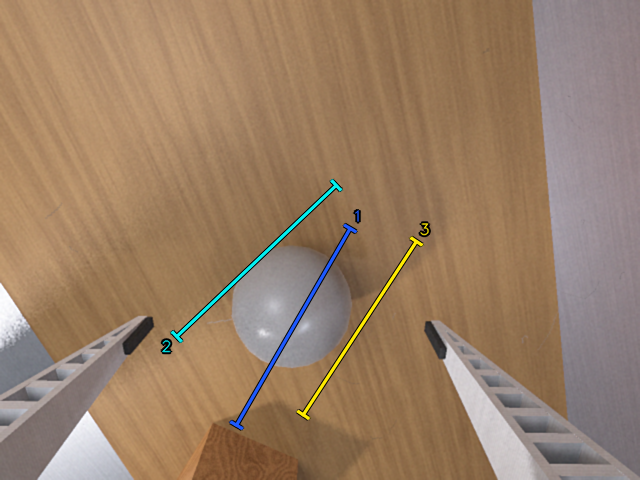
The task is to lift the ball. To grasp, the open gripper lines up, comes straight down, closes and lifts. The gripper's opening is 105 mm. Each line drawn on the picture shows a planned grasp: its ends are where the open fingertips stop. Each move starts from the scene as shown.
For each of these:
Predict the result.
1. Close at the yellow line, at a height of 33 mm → The fingers miss it, and close on air.
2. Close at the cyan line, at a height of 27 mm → A finger catches its edge, and pushes it aside.
